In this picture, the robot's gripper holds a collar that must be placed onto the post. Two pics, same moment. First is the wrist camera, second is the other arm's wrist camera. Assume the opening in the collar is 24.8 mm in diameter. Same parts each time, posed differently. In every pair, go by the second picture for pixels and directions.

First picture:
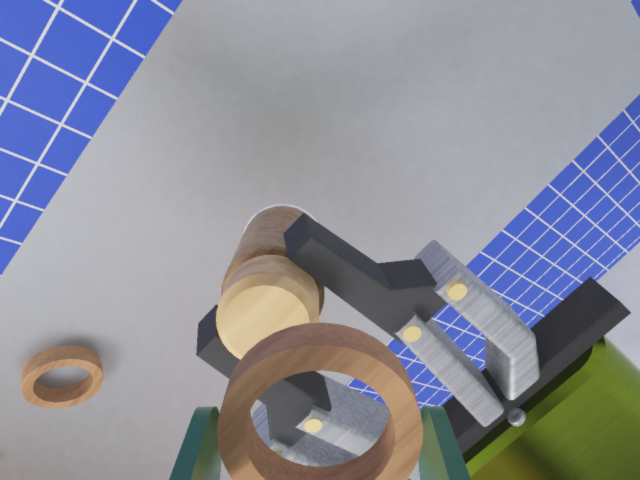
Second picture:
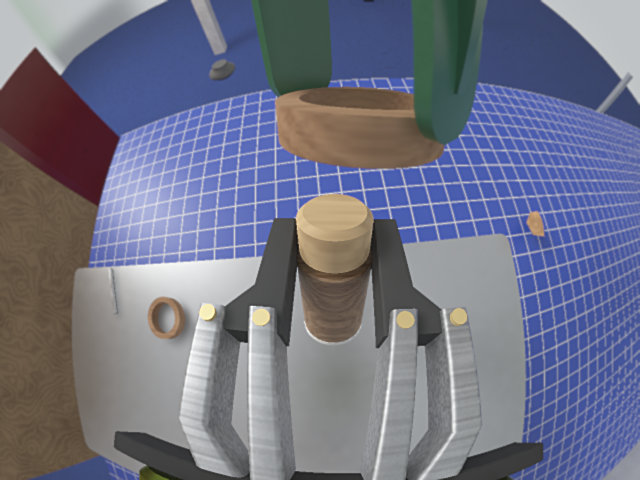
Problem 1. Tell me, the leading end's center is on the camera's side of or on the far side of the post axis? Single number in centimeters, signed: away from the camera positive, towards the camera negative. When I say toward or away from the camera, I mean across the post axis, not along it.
-1.06

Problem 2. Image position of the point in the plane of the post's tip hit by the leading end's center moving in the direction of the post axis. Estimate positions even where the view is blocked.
x=355, y=234

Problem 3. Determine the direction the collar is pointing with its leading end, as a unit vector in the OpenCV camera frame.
[0.03, 0.76, 0.65]

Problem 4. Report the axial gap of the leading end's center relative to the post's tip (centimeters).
2.63 cm

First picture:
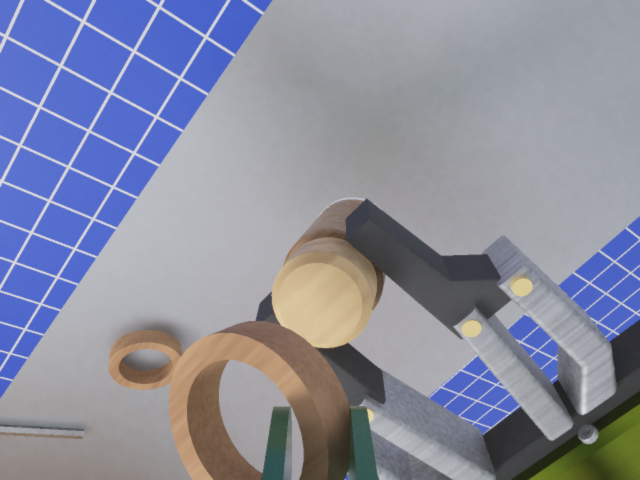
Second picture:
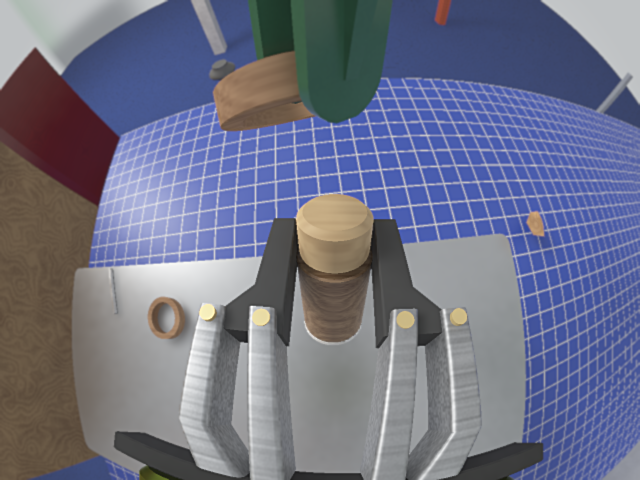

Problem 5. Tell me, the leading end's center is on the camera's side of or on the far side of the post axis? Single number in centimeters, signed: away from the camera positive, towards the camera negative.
-0.36

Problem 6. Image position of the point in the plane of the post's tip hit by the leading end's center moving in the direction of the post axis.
x=302, y=218

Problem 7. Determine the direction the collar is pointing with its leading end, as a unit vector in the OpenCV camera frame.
[0.20, 0.92, 0.34]

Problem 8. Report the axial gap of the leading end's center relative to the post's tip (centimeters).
2.99 cm

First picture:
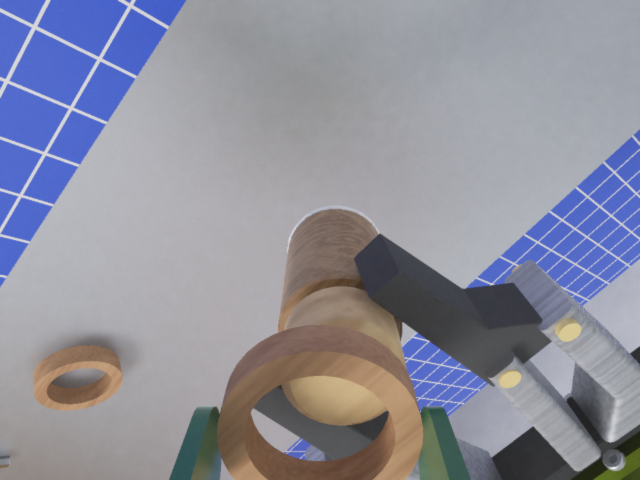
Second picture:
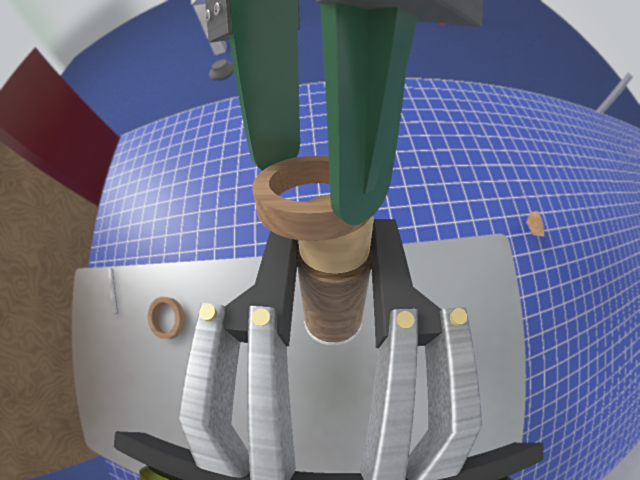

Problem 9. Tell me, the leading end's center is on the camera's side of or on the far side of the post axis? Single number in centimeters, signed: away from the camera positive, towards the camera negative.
0.06

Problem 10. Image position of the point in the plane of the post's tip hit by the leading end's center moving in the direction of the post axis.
x=315, y=209

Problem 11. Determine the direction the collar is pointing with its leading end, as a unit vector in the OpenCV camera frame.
[0.03, 0.76, 0.65]

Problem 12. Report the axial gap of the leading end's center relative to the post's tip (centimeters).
0.21 cm

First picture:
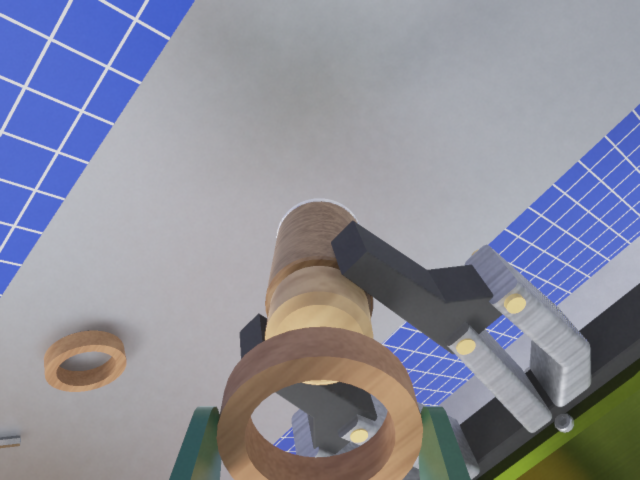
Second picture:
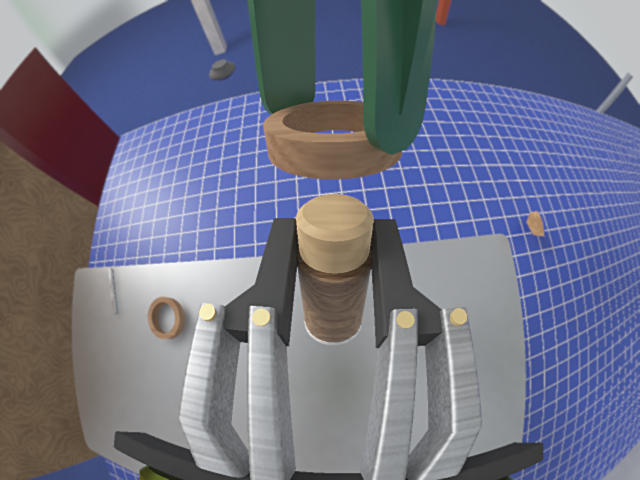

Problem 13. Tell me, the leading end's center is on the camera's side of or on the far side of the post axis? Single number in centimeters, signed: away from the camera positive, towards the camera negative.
0.00

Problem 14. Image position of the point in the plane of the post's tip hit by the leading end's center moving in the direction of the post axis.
x=334, y=210

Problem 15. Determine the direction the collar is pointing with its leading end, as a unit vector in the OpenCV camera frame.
[0.05, 0.72, 0.69]

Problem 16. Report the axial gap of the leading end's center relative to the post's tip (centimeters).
1.97 cm
